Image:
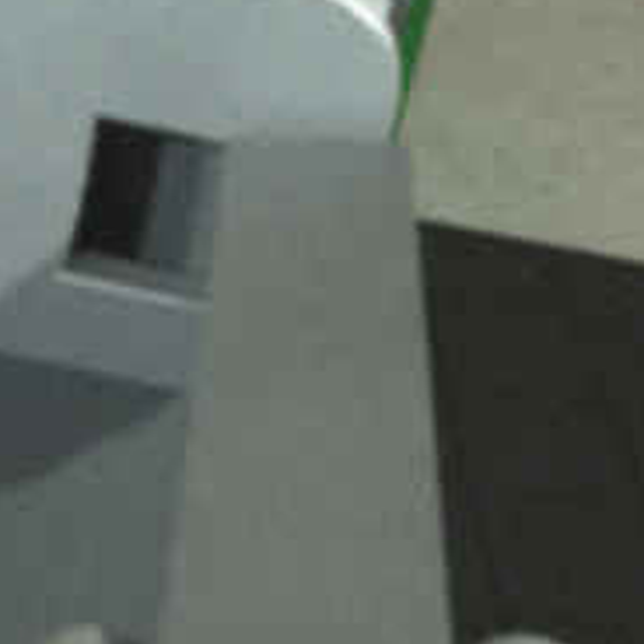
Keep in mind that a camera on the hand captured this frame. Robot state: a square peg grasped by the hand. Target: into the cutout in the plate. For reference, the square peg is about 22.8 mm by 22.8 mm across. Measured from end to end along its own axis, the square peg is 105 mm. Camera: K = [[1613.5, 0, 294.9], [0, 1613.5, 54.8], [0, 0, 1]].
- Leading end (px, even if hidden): (317, 213)
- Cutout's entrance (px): (164, 216)
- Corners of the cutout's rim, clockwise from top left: (94, 117), (270, 156), (231, 312), (61, 275)
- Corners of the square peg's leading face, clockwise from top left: (235, 139), (402, 143), (396, 285), (235, 281)
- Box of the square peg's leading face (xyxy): [235, 139, 402, 285]
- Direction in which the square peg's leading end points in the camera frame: [0.03, -0.42, 0.91]
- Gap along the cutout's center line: 2.5 mm
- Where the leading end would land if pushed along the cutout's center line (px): (317, 205)

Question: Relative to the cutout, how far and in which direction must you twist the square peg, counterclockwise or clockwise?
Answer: Twist it 12° clockwise.

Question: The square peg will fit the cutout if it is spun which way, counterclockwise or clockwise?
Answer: clockwise

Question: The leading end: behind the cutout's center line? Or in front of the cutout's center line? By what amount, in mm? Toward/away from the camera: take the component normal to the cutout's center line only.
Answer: In front, 4.2 mm

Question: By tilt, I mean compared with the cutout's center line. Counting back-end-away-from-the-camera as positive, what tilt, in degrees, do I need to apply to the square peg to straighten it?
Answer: -6 degrees

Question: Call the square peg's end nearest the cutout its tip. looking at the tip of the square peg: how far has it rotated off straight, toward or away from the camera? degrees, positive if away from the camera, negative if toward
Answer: -6°
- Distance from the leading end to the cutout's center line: 20.2 mm
